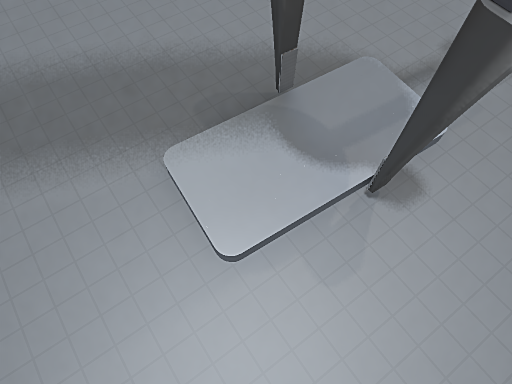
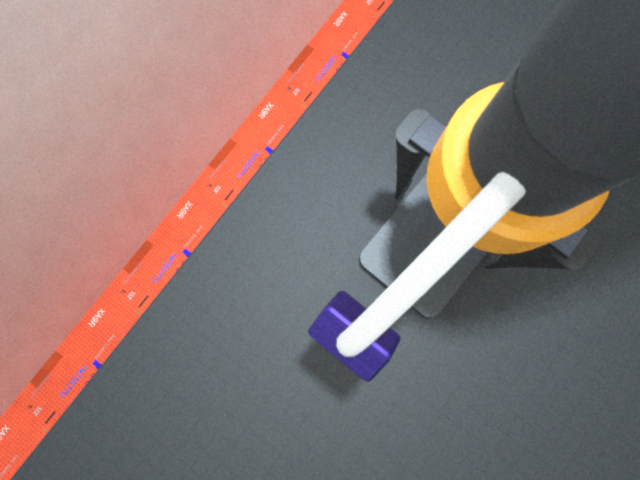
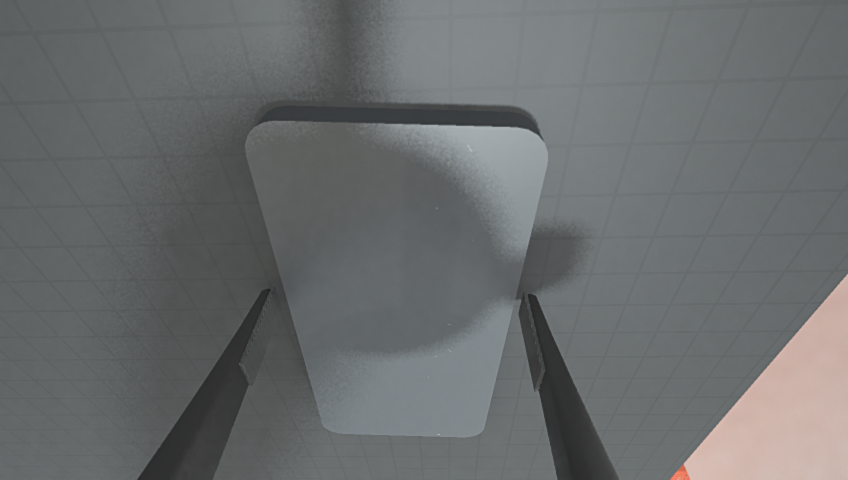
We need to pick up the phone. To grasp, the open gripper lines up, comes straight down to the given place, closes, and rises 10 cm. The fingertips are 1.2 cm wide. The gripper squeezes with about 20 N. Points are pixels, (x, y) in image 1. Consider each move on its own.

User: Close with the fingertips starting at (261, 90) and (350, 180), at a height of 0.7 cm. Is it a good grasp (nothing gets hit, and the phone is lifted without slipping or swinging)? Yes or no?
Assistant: No

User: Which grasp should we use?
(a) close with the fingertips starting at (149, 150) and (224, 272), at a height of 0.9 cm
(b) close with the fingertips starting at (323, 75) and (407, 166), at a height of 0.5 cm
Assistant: (b)

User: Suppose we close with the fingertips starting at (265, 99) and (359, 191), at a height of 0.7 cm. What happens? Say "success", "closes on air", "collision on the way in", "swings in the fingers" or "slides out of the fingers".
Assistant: success

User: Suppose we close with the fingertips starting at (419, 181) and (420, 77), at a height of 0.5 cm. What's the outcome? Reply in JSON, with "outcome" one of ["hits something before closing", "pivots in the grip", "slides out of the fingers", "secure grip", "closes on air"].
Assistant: {"outcome": "slides out of the fingers"}

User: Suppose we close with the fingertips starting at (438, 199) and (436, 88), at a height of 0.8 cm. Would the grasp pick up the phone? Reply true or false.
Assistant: false

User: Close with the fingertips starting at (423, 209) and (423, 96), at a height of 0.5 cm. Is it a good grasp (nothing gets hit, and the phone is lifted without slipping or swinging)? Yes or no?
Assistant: No
